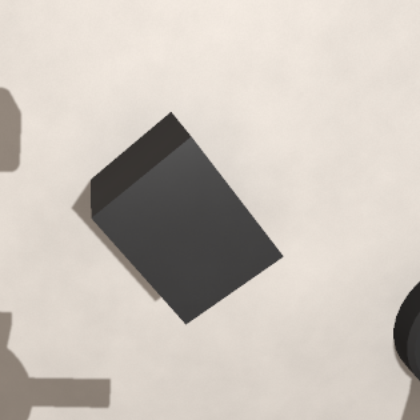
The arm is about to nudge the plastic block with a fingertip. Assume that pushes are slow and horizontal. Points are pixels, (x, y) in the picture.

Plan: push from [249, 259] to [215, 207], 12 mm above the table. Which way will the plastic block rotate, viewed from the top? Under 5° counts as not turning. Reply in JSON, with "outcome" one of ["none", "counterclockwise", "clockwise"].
{"outcome": "counterclockwise"}

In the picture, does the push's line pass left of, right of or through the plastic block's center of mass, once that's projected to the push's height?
Right of it

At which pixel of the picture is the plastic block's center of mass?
[178, 214]

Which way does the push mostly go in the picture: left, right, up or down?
up
